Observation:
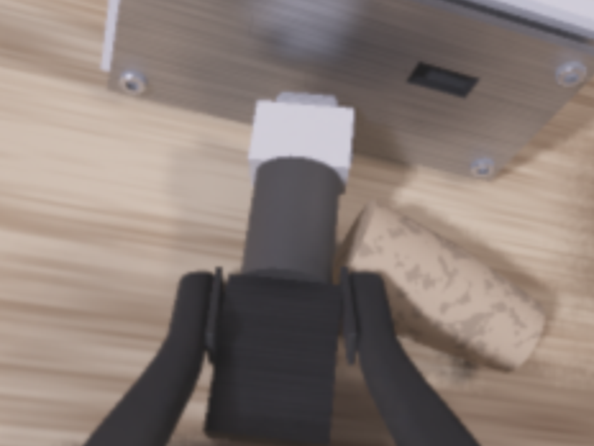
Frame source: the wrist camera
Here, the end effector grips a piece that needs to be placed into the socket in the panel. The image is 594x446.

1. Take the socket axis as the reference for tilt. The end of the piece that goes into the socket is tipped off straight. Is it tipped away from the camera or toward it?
toward

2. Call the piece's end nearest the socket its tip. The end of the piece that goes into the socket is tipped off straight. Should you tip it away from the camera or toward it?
away

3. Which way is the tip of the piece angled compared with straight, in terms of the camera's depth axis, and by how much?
Toward the camera, 4°

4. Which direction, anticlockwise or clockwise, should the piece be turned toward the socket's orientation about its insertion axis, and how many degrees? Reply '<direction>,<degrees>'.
clockwise,18

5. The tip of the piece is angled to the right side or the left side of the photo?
It is angled to the right side.

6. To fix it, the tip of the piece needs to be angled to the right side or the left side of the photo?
It needs to be angled to the left side.

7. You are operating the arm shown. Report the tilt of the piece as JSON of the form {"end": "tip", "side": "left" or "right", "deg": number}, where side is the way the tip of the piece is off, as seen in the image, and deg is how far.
{"end": "tip", "side": "right", "deg": 5}

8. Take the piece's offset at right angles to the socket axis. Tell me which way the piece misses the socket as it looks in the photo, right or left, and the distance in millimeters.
Left, 29.5 millimeters

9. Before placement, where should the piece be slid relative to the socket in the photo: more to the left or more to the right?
It should be slid more to the right.
